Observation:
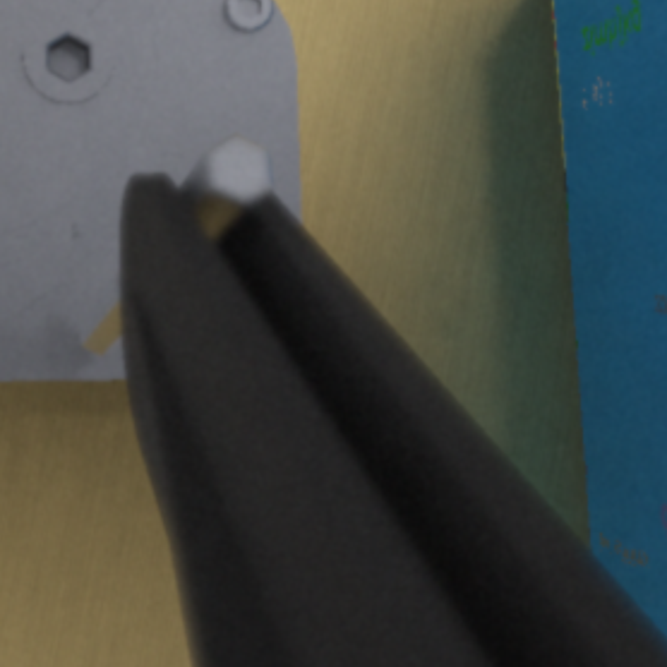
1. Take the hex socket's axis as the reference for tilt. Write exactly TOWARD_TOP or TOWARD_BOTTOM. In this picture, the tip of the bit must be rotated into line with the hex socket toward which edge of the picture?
TOWARD_TOP

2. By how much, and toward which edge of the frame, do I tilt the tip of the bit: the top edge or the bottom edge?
11° toward the top edge

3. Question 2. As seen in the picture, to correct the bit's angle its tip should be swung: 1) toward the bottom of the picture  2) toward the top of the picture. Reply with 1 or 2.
2

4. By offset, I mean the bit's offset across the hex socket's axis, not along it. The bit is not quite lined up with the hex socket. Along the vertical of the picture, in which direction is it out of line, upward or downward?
Downward

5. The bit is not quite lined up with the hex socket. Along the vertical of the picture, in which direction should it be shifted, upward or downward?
Upward

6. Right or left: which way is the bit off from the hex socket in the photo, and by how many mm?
Right, 2.6 mm

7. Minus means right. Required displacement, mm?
2.6 mm

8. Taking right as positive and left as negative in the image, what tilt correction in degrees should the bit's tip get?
4°

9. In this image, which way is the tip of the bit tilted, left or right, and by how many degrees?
Left, 4 degrees
